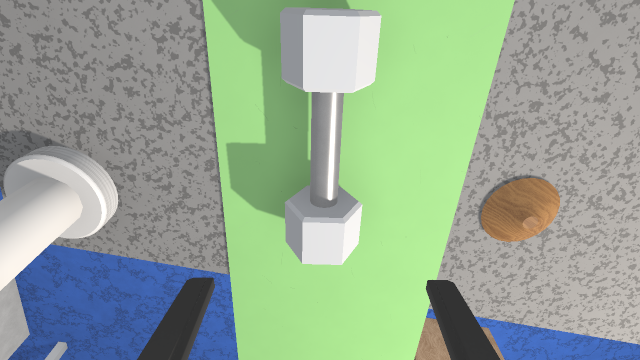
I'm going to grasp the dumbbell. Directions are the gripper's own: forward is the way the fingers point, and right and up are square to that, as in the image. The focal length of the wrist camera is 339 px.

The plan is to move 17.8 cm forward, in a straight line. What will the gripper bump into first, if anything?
Nothing

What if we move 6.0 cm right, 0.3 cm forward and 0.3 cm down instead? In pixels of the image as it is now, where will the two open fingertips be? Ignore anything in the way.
(404, 282) and (608, 284)

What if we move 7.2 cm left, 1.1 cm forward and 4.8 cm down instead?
(61, 347) and (223, 349)

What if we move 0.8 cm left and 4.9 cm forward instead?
(227, 199) and (376, 201)
